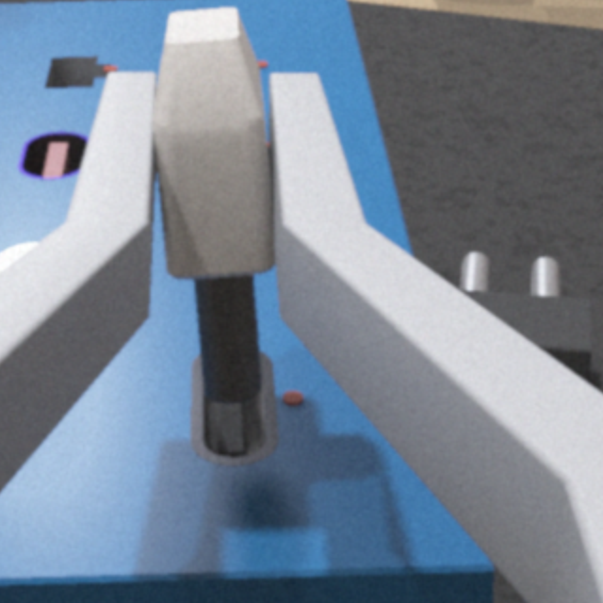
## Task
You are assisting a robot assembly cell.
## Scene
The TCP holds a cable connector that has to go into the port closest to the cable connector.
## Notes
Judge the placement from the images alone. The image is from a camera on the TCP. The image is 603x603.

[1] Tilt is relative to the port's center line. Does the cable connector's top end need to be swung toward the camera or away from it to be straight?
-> The top end needs to be swung toward the camera.
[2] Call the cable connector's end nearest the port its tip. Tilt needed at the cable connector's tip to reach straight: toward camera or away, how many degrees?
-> Away, 8.5°
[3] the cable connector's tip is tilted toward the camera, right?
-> yes
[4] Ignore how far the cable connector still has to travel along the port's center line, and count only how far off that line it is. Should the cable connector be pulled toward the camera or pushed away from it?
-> pushed
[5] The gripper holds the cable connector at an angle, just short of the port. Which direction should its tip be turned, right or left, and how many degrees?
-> Left, 3.1 degrees
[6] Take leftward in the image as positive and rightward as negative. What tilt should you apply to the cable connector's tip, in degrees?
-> 3.1°
